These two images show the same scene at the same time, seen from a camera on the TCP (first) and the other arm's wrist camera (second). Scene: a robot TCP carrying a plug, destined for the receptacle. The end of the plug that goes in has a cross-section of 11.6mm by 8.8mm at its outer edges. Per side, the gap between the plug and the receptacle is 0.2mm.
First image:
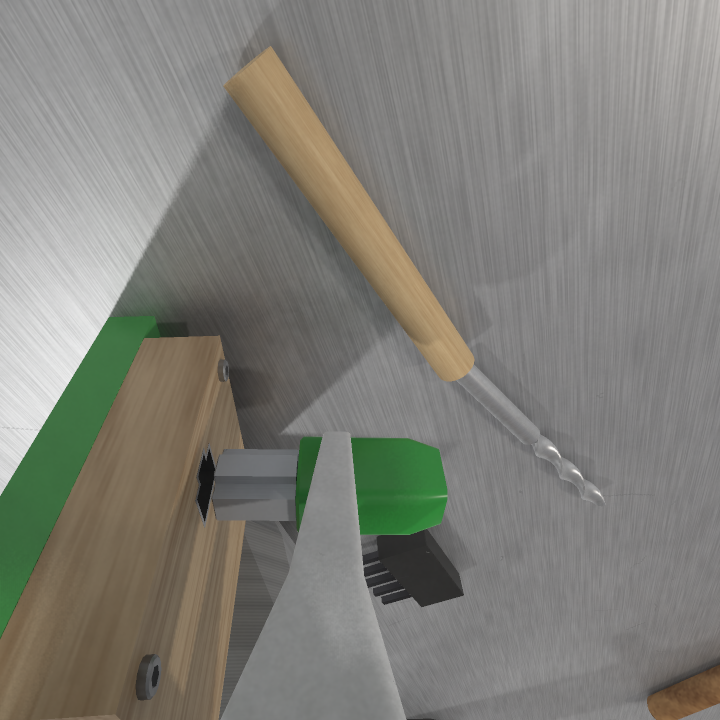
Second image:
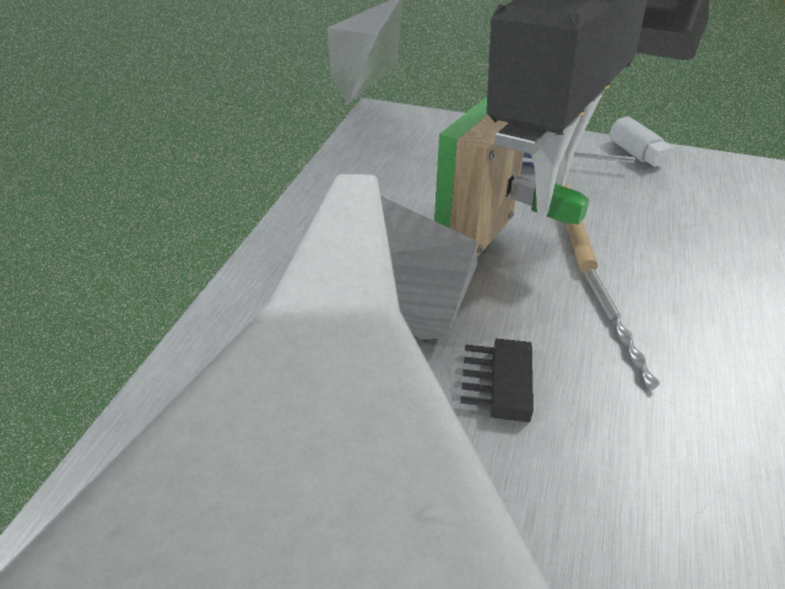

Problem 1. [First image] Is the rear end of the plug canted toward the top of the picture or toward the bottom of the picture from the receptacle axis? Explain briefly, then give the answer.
Tip at (219, 483)
30 mm back along its center line: (376, 485)
If it were straight, that would be at (376, 476)
The difference has a component of 8.9 px toward the bottom of the picture
At about 5.32 px/mm, that's 8.9 / 5.32 = 1.7 mm
Its rear end leans asin(1.7 / 30) = 3° that way, so its tip points toward the top of the picture
Final answer: Down

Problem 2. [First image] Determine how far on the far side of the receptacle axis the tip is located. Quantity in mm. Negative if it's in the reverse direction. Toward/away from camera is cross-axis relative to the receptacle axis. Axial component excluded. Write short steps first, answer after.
The first image: tip at (219, 483), receptacle at (206, 484)
The second image: tip at (513, 186), receptacle at (509, 185)
Let g be the gap along the axis, d the offset away from the first image's camera, and s the offset downward in the first image
s ≈ 0.0 mm
In the first image it looks 2.3 mm out along the axis: 0.97 g + 0.25 d = 2.3
In the second image it looks 0.0 mm across the axis (down is positive): 0.95 d - 0.3 s = 0.0
Solving: g = 2.4 mm, d = 0.0 mm
Final answer: 0.0

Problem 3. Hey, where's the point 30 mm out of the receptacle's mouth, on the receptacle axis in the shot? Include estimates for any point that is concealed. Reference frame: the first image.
(364, 476)

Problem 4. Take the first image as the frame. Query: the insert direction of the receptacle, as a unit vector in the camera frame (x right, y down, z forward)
[-1.00, 0.04, -0.05]

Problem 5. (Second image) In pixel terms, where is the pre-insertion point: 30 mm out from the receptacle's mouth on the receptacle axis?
(559, 202)

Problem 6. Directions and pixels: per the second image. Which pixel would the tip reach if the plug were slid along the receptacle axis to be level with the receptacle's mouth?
(509, 185)

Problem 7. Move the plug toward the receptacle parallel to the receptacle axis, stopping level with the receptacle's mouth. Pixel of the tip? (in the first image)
(206, 484)
